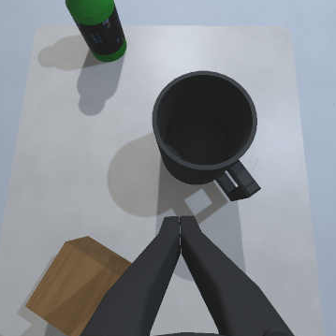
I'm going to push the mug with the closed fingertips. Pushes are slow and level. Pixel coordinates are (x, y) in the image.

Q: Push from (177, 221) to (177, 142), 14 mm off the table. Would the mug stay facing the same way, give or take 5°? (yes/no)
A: no
